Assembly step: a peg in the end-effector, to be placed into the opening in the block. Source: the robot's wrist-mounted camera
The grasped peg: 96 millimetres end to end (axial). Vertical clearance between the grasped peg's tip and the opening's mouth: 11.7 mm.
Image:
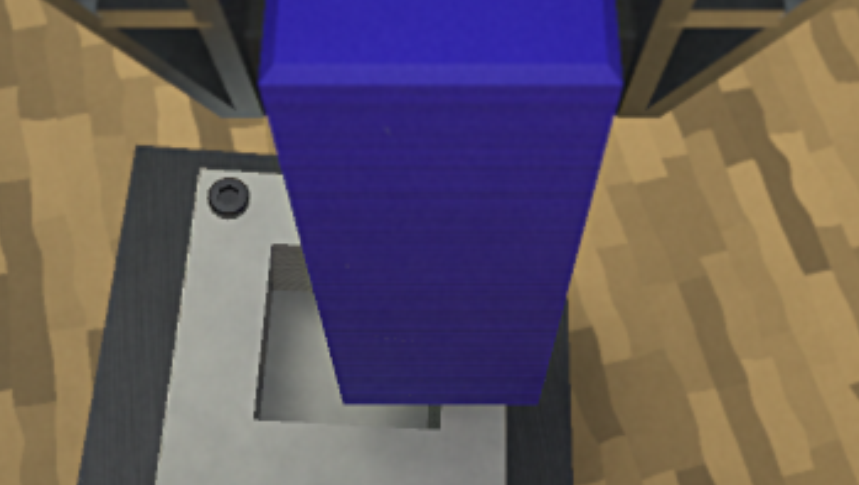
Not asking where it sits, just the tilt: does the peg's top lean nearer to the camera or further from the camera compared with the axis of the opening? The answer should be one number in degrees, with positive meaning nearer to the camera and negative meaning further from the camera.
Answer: 2
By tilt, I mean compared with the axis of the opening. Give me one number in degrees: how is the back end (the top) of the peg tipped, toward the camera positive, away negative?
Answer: +2°
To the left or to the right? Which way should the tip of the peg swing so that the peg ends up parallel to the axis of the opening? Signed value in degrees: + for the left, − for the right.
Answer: 6
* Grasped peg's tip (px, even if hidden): x=440, y=312
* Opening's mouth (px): x=353, y=333
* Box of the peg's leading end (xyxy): [352, 233, 528, 398]
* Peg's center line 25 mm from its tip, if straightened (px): x=461, y=250
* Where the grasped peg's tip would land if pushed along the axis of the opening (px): x=432, y=337
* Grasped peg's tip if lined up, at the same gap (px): x=357, y=308
